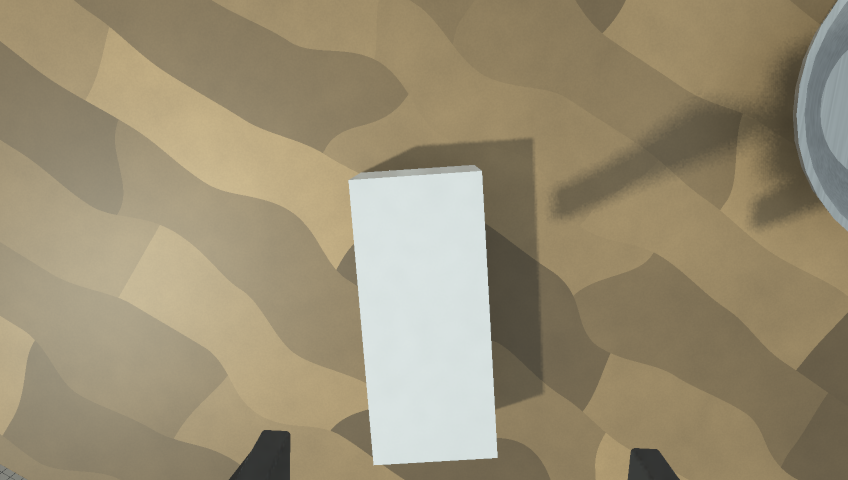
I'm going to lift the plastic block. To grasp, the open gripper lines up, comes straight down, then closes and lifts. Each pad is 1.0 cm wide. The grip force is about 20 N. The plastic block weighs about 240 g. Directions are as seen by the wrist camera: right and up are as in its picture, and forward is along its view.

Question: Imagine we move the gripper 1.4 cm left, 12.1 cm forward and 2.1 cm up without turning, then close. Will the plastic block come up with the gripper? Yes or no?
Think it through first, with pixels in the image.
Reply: Open fingertips: (315, 308) and (500, 317)
Their height above the table: 3.4 cm
Way in: clear.
The fingers overlap it by 1.0 cm from their tips.
Width at the pads: 5.2 cm
Once gripped, the pads press on it about 5° from head-on.
Weight: about 240 g
Center of mass: (426, 308), 0.2 cm horizontally from the middle of where it's gripped
The pads can hold that.
Answer: Yes

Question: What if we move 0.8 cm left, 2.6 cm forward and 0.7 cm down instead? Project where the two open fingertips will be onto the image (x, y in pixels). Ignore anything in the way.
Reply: (280, 450) and (566, 464)
